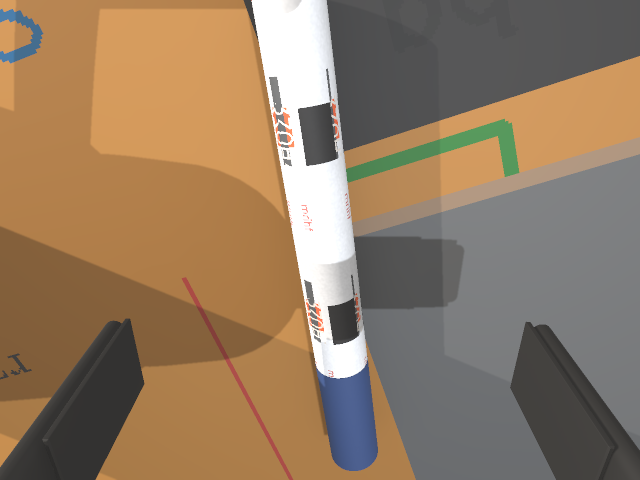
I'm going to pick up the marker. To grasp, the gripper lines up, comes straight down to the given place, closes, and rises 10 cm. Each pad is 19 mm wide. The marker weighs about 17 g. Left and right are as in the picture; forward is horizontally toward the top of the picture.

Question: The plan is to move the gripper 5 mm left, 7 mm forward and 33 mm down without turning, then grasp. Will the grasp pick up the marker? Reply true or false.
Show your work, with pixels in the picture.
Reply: Open fingertips: [161, 257] and [461, 259]
Their height above the table: 4 mm
Way in: clear.
The fingers overlap it by 12 mm from their tips.
Width at the pads: 17 mm
Once gripped, the pads press on it head-on.
Weight: about 17 g
Center of mass: [329, 277], 3 mm horizontally from the middle of where it's gripped
The pads can hold that.
Answer: true

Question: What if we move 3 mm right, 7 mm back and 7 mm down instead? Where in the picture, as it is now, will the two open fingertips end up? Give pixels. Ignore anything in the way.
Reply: [166, 354] and [512, 357]

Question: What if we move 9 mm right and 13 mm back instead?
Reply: [186, 396] and [546, 400]
